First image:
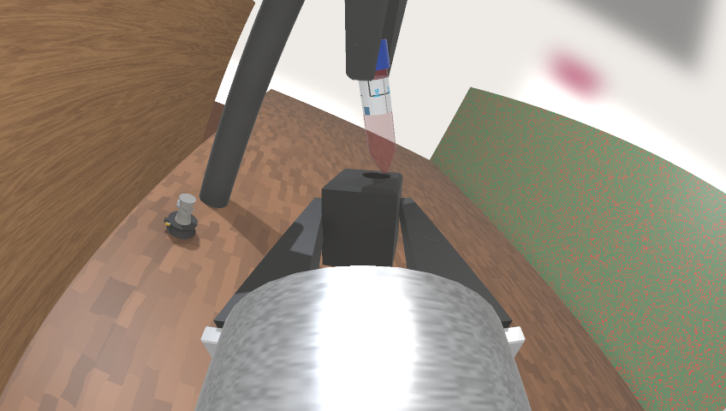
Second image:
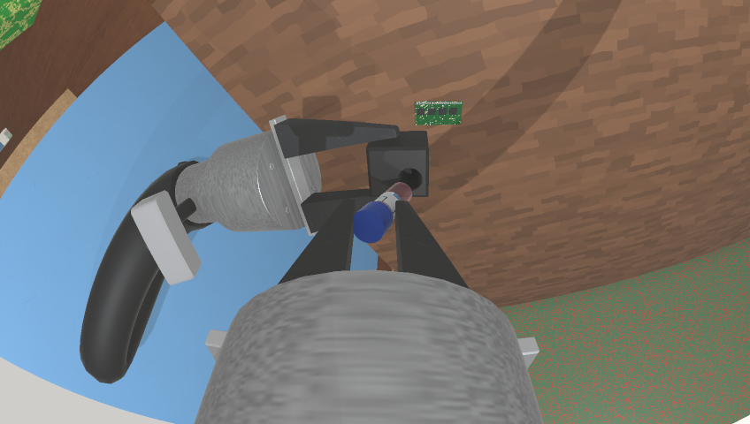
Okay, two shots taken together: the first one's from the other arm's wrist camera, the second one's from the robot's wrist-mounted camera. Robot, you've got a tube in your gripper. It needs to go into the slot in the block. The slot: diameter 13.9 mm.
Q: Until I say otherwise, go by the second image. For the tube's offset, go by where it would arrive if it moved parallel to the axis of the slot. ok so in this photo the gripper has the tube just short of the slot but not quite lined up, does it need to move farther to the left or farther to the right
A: farther to the right
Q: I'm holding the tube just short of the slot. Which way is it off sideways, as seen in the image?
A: Left.
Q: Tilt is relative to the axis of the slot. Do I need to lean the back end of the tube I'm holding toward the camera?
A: No.
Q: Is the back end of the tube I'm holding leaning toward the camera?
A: Yes.
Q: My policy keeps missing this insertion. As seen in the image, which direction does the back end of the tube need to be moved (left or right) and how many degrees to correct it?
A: Right, 14.5 degrees
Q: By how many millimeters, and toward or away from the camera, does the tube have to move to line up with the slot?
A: 4.3 mm toward the camera.
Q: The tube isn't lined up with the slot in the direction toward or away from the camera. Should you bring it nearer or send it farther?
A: Nearer
